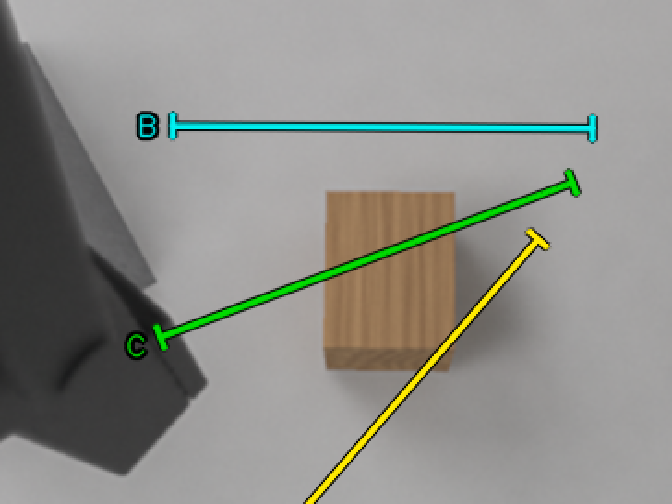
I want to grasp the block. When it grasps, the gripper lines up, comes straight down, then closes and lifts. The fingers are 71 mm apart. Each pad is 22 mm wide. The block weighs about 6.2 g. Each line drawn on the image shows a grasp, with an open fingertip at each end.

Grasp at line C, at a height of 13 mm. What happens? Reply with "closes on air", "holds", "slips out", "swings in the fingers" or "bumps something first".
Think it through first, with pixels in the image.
Open fingertips: (160, 337) and (572, 182)
Way in: clear.
The fingers overlap it by 7 mm from their tips.
Width at the pads: 26 mm
Once gripped, the pads press on it head-on.
Weight: about 6.2 g
Center of mass: (389, 283), 4 mm horizontally from the middle of where it's gripped
The pads can hold that.
Answer: holds
